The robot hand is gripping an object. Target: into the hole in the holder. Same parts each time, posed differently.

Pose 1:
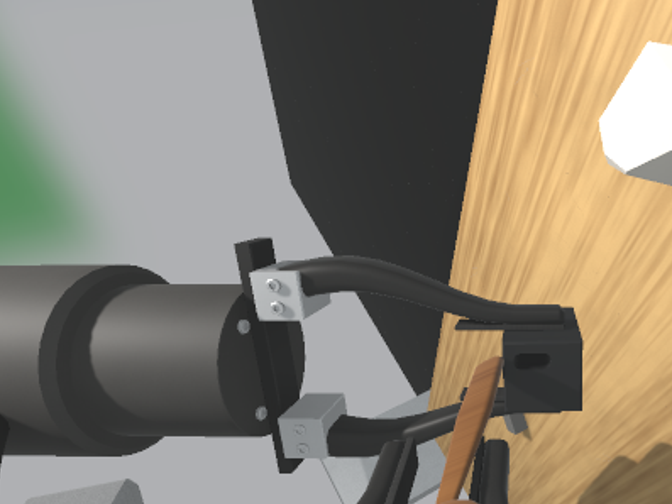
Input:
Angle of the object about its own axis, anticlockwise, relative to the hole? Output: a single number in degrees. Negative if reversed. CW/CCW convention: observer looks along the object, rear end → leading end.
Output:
26
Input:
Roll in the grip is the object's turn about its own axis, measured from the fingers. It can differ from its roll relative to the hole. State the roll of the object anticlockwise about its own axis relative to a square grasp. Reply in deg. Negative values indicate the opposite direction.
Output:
26

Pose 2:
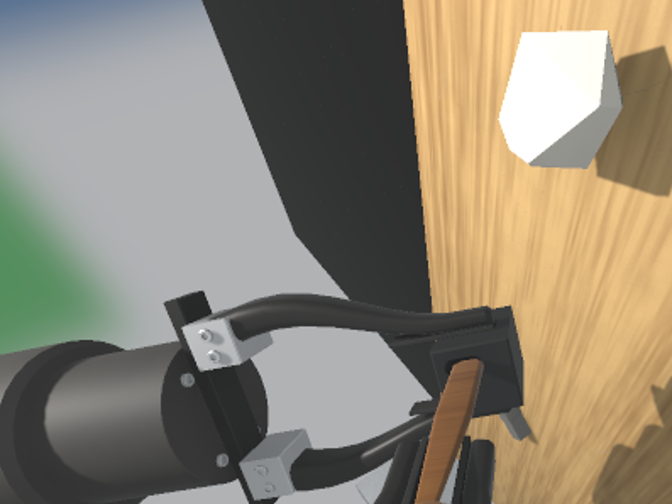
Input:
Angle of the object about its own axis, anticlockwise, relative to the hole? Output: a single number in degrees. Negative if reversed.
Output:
-2
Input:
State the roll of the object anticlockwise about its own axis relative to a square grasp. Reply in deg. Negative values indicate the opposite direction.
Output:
8
